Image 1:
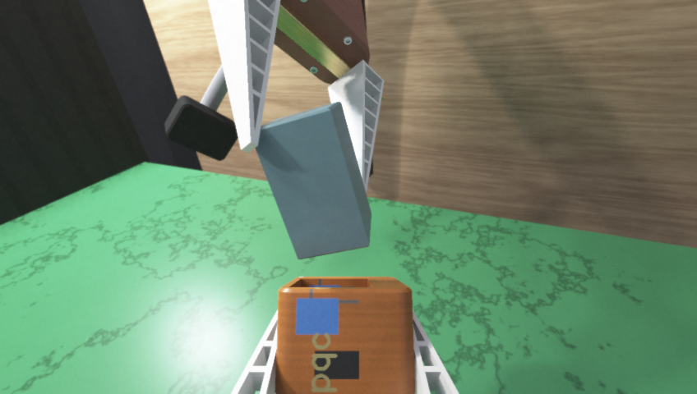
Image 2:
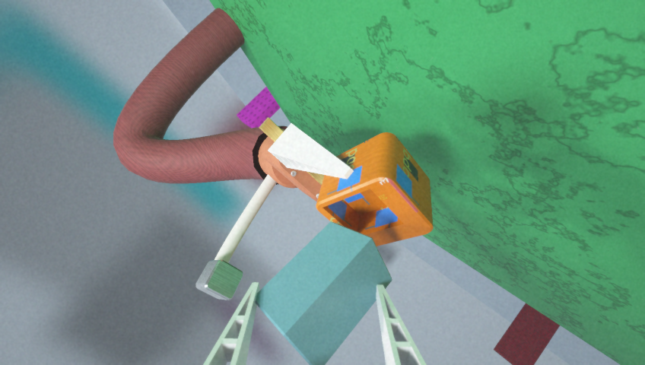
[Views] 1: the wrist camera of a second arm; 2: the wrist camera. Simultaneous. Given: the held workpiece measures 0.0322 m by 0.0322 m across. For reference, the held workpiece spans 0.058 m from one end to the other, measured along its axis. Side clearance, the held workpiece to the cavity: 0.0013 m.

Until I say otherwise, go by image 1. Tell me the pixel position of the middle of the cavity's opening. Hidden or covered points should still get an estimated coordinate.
[332, 282]
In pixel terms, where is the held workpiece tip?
[338, 236]
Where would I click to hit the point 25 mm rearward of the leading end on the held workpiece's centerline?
[322, 188]
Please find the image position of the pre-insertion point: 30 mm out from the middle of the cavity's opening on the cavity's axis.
[333, 218]
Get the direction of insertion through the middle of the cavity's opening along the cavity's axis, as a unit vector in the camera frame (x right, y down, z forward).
[0.00, 0.99, -0.15]
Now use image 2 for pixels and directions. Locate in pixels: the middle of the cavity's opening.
[362, 215]
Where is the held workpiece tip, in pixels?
[361, 248]
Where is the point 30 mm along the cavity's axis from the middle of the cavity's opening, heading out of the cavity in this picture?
[356, 260]
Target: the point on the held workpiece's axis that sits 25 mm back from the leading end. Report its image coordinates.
[330, 282]
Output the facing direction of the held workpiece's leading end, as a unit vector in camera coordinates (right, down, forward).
[0.69, -0.61, 0.40]
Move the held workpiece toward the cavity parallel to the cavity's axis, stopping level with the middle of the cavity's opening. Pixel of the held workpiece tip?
[365, 217]
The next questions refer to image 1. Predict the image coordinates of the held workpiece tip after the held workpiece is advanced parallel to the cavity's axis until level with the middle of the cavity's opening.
[338, 282]
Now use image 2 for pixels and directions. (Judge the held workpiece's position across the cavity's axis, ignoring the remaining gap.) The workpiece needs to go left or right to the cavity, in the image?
Left
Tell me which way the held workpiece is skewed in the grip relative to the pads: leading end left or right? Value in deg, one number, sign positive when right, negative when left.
42.6
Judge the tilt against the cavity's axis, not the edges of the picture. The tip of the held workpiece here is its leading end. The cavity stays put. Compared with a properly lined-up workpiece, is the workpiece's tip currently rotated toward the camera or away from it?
The tip is rotated 6.2° toward the camera.
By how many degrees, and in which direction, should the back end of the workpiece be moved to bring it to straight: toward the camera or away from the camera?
6.2°, toward the camera
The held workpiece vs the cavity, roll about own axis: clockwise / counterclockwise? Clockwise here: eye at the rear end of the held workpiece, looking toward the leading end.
Clockwise
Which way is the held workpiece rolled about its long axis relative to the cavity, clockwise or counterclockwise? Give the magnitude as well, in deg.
10.4° clockwise
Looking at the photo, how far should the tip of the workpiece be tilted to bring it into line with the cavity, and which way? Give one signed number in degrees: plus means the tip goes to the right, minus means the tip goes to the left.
-32.2°
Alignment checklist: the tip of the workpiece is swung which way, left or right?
right
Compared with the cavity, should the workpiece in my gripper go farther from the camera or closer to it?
It should go closer to the camera.
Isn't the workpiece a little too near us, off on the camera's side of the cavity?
No
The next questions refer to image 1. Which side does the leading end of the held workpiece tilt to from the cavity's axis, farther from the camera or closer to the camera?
Farther
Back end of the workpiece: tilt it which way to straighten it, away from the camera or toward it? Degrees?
Away from the camera, 28.6°
